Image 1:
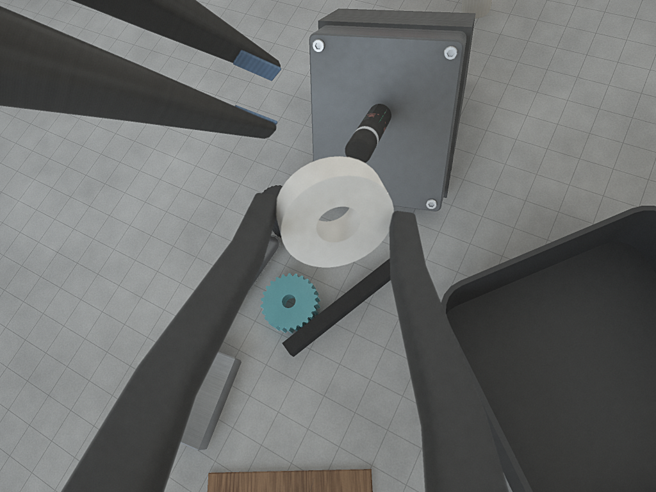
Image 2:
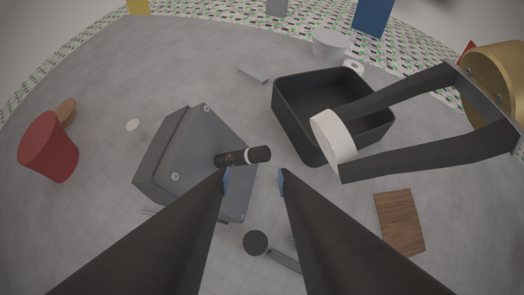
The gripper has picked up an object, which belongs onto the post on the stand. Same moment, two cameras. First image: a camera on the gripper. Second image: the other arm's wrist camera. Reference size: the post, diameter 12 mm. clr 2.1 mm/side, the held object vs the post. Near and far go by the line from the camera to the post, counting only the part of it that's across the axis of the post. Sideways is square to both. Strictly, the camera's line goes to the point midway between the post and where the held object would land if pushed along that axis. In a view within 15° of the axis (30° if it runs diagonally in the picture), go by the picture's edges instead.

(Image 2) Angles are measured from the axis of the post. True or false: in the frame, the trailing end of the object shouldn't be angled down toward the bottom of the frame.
False
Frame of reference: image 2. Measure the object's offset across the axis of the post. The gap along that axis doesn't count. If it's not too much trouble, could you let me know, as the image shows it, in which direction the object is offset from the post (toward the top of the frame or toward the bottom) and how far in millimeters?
Toward the bottom of the frame, 2.5 mm
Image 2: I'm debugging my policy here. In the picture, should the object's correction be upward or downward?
Upward
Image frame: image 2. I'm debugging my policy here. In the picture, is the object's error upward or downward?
Downward
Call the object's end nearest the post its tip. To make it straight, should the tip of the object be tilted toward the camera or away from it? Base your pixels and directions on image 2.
The tip should be tilted 25° away from the camera.
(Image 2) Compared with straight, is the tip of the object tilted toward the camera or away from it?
The tip is tilted 25° toward the camera.
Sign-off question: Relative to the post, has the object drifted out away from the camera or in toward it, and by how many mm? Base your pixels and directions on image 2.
Out away from the camera, 2.4 mm
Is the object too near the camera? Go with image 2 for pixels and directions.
No
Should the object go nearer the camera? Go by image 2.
Yes
